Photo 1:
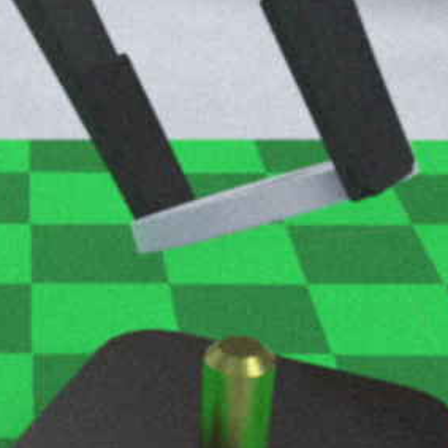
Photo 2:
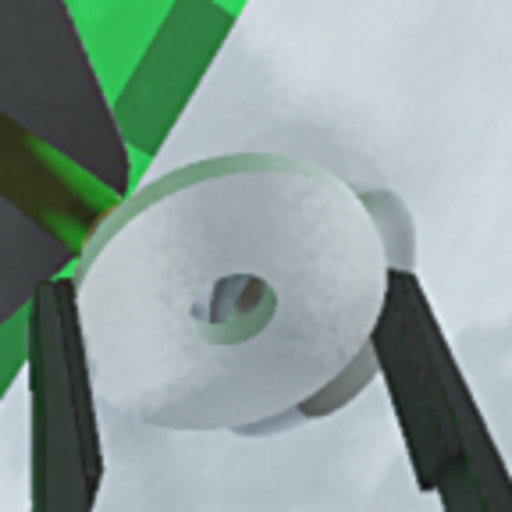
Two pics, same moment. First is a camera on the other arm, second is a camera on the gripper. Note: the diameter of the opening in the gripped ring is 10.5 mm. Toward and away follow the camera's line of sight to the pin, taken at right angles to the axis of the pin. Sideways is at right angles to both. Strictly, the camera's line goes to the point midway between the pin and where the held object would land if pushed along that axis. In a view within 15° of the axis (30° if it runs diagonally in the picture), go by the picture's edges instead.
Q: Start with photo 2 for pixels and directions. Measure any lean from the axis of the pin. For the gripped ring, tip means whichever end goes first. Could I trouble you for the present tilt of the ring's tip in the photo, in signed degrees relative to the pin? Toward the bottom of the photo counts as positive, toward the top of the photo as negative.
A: -20°

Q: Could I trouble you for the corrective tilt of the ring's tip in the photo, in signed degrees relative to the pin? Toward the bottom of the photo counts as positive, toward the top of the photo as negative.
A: +20°

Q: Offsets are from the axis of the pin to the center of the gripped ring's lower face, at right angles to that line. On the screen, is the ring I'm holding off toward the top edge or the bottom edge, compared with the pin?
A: top

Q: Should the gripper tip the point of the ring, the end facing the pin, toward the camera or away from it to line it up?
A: Toward the camera

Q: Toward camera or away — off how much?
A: 3.5 mm toward the camera.
